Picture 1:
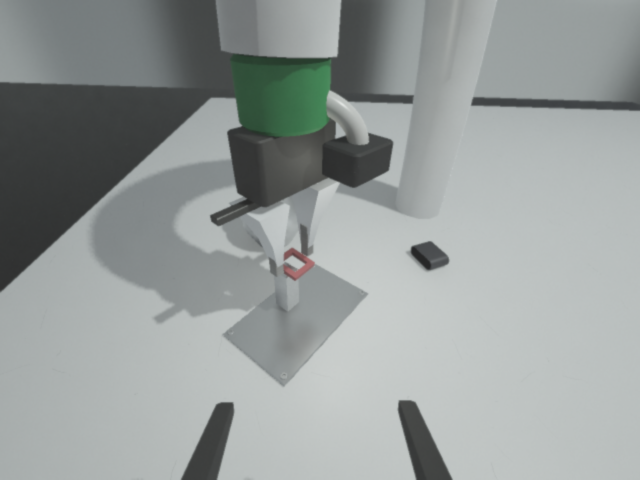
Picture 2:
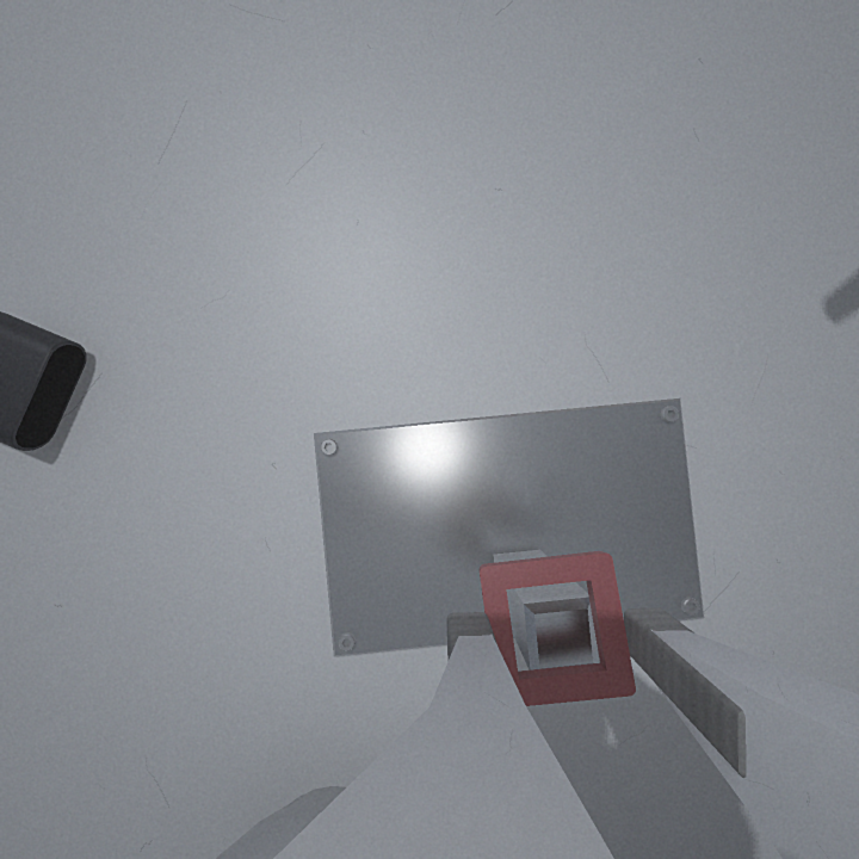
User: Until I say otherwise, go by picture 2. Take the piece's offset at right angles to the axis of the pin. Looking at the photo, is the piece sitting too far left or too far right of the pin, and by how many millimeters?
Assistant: Too far left, 4.3 mm

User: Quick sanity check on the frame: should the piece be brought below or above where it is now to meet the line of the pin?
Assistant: Below

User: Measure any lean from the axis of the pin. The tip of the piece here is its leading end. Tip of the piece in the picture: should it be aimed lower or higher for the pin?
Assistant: higher

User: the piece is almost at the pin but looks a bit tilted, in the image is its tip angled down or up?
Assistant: its tip is angled down.

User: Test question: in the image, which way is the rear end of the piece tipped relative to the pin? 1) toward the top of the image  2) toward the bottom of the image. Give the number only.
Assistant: 1

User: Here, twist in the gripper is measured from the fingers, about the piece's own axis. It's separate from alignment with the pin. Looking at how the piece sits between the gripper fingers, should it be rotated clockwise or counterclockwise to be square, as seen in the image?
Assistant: Clockwise

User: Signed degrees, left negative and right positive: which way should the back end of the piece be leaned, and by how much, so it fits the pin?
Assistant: +4.6°

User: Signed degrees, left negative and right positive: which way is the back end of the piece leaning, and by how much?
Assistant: -4.6°
